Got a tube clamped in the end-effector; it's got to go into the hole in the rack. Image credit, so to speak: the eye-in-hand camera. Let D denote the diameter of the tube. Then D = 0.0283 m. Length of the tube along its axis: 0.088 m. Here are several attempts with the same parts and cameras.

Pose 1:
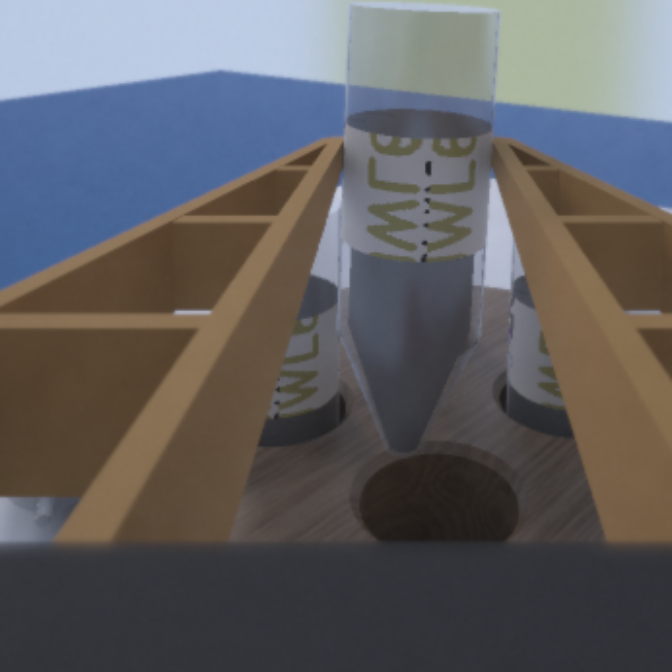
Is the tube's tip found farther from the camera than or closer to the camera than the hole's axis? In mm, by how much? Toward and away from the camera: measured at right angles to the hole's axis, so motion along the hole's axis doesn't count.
2 mm farther

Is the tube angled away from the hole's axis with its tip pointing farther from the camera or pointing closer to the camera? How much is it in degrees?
0 degrees
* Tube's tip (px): [403, 447]
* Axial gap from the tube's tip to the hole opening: 8 mm

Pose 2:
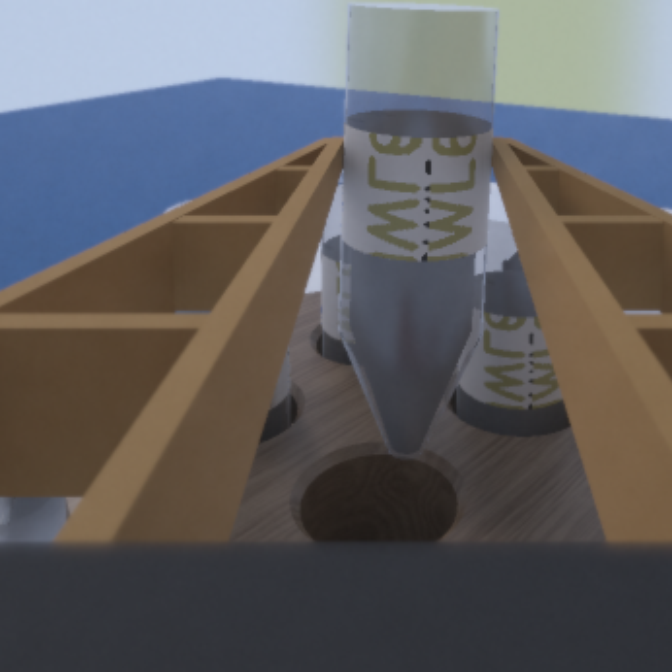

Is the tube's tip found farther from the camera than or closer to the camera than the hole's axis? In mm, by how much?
0 mm

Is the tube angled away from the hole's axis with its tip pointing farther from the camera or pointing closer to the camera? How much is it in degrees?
0 degrees
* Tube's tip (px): [405, 448]
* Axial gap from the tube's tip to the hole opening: 10 mm

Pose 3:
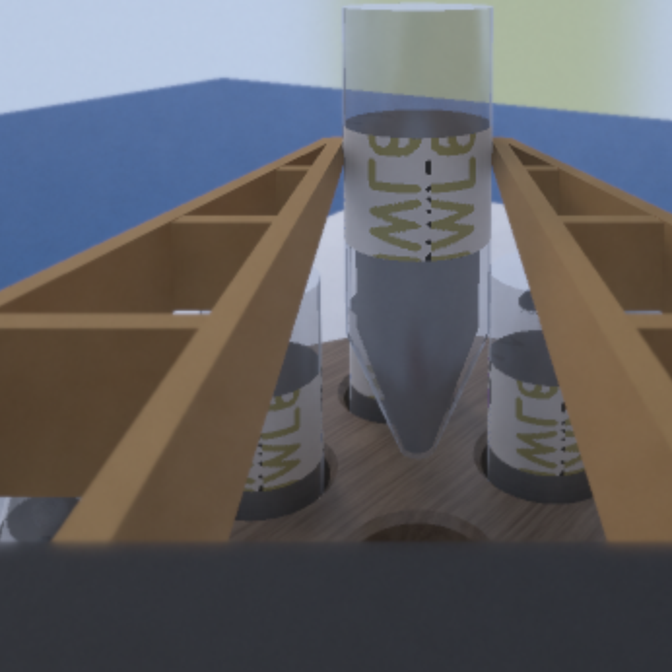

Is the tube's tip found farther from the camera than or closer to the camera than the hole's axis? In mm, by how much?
0 mm

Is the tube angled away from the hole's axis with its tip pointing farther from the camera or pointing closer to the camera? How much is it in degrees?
0 degrees
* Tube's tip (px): [417, 448]
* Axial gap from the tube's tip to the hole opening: 26 mm

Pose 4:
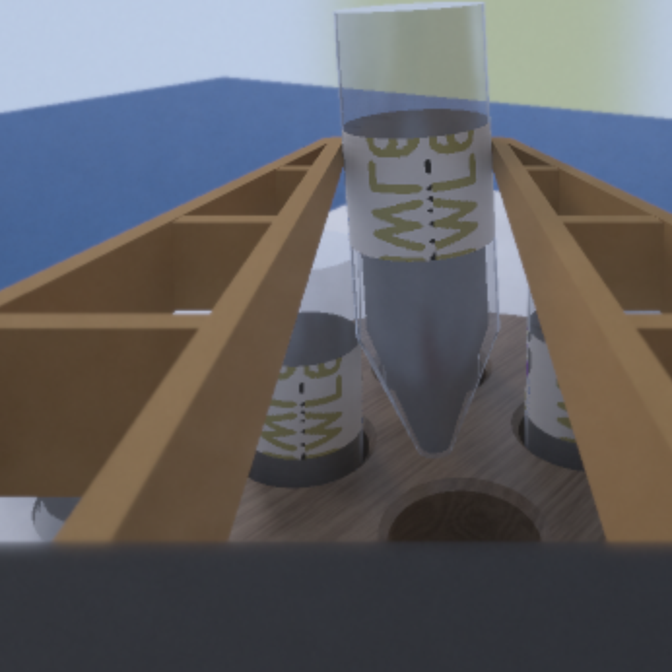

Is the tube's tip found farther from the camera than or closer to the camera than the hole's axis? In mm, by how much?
1 mm closer

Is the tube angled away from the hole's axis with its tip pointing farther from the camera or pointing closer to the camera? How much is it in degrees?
0 degrees
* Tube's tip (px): [435, 447]
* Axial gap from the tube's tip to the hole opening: 19 mm
